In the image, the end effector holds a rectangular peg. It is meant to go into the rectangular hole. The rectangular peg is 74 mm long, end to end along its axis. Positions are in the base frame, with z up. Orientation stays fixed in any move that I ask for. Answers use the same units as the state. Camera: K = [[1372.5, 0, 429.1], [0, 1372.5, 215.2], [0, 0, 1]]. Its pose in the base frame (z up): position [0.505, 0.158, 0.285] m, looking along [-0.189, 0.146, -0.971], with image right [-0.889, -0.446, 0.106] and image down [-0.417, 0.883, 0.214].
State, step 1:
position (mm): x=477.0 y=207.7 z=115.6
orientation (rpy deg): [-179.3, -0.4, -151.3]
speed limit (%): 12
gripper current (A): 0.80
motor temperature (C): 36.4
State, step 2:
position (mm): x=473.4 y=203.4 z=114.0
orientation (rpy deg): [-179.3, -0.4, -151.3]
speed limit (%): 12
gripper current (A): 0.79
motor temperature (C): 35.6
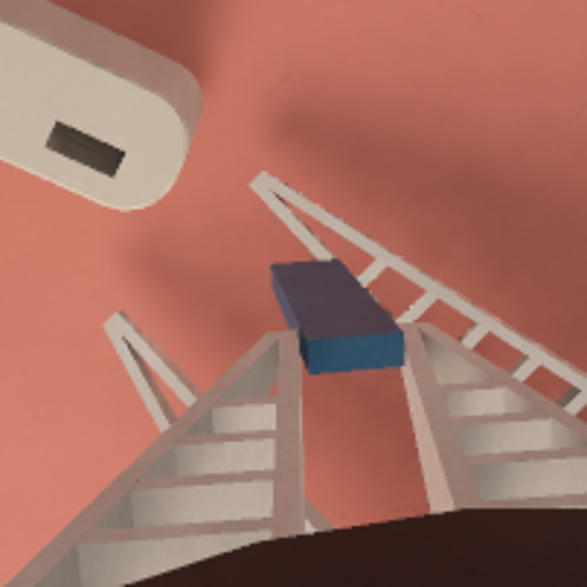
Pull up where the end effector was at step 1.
x=477.0 y=207.7 z=115.6

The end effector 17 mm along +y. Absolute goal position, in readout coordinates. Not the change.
x=473.4 y=220.4 z=114.0

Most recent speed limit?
12%

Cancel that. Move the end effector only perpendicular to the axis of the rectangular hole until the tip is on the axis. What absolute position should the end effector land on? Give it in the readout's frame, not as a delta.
x=516.1 y=201.0 z=114.0
